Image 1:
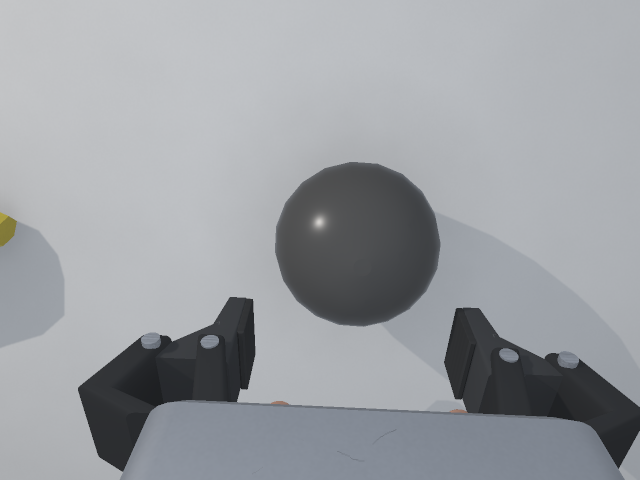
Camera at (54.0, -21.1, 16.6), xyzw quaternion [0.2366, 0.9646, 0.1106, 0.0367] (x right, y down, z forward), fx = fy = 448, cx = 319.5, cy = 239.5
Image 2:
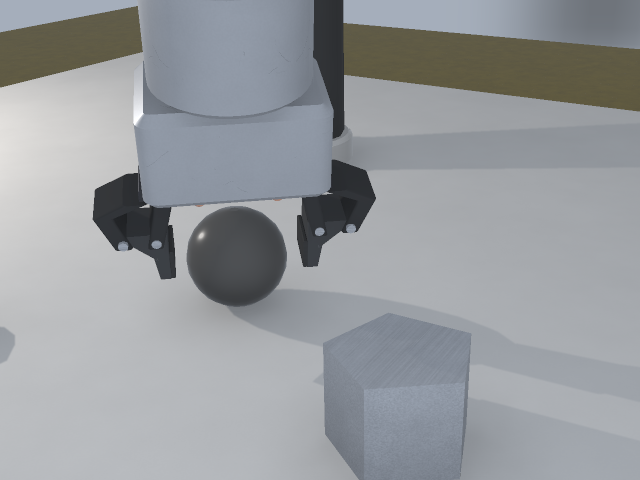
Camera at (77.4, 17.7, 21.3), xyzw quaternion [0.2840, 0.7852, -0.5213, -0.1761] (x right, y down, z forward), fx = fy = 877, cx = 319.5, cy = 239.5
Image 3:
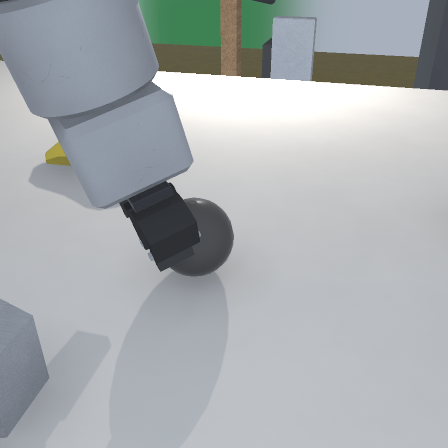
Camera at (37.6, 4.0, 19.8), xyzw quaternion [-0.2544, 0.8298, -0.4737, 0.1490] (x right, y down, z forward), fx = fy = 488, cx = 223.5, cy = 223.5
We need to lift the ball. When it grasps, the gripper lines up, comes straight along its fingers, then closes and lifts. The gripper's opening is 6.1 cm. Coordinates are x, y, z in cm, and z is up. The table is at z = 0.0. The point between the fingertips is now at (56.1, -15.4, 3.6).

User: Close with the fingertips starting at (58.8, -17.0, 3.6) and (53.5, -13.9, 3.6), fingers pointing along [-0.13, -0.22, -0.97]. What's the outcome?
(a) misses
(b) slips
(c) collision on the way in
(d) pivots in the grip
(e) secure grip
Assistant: b
